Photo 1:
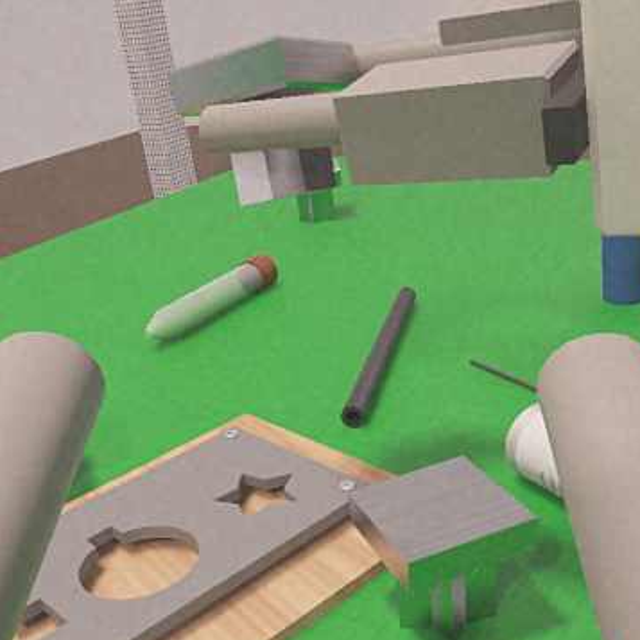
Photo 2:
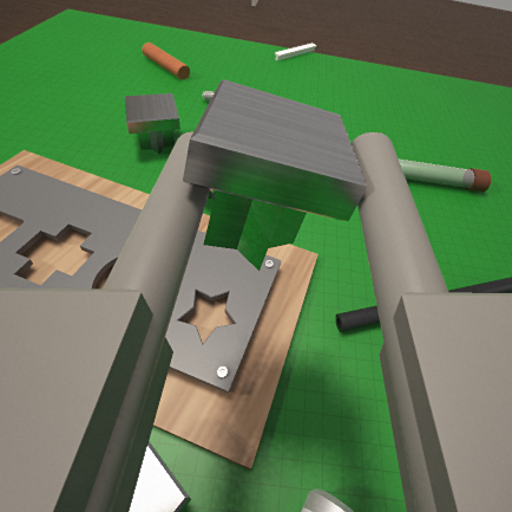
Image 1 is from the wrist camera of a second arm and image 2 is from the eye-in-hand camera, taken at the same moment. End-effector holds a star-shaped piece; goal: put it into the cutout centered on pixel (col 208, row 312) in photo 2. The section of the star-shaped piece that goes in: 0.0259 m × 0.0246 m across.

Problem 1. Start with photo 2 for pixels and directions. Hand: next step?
Tilt the star-shaped piece's upper end 11° left and 9° to the near side, pivoting on its leading end. Turn it 17° clockwise, as seen from its upper end. Shift the star-shaped piece 14 mm left and 18 mm to the far side. Then slide it straight in.
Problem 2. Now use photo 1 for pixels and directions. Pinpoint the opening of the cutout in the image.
(258, 491)
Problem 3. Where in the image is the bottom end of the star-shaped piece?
(288, 196)
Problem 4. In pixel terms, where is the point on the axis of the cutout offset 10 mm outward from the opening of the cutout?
(253, 464)
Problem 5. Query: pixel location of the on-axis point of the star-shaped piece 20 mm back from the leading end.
(273, 118)
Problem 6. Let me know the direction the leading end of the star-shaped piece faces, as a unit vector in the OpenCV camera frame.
[0.18, 0.94, 0.27]
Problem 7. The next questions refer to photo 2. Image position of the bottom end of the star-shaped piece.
(247, 233)
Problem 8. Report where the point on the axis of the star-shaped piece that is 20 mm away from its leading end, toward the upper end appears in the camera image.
(266, 176)
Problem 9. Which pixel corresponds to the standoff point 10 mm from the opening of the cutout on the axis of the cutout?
(208, 303)
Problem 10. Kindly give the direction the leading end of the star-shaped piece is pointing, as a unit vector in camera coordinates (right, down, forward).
[-0.31, 0.80, 0.51]
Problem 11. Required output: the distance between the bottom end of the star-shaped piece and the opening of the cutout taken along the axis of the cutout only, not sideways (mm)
87
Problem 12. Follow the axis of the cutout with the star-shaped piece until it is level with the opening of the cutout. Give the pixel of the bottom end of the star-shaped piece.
(237, 348)
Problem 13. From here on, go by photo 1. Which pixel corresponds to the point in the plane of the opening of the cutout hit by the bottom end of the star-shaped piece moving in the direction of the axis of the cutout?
(327, 474)
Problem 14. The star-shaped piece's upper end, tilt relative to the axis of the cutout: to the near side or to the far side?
Far side
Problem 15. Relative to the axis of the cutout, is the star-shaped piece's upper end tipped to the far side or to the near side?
Far side
